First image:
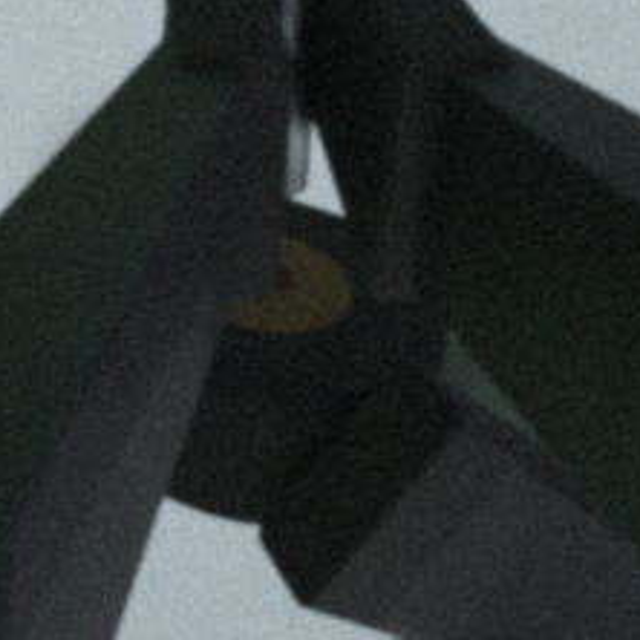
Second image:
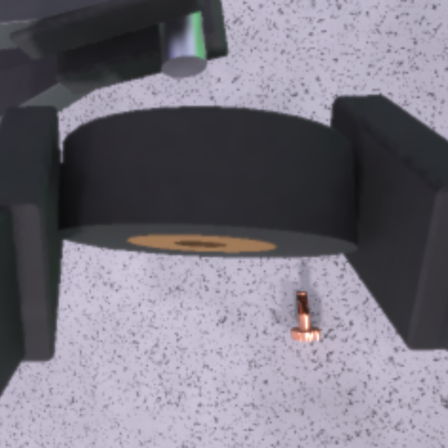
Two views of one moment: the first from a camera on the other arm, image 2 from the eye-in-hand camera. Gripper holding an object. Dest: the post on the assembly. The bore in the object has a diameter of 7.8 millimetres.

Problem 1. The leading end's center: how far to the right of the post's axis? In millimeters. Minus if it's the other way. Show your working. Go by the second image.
Leading end at (201, 148), post at (184, 67)
Gap along the axis ≈ 14.4 mm
Pushed straight on, it lands at (193, 66)
Its miss has a component of 9.1 px to the right
Scale that way ≈ 6.24 px/mm
Offset = 9.1 / 6.24 = 1.5 mm
Final answer: +1.5

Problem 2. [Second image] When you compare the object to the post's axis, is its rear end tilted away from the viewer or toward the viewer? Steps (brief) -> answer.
If it were straight, the object would be seen about 69° from end-on
It's seen about 75° from end-on
Its rear end leans 75 - 69 = 6° away from the viewer, so its leading end points toward the viewer
Final answer: Away
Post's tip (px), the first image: (274, 178)
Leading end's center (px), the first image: (260, 275)
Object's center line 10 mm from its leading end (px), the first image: (251, 349)
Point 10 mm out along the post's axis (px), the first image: (269, 252)
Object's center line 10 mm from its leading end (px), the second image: (200, 213)
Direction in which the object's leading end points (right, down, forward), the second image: [0.06, -0.96, 0.27]
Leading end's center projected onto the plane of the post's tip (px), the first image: (267, 171)
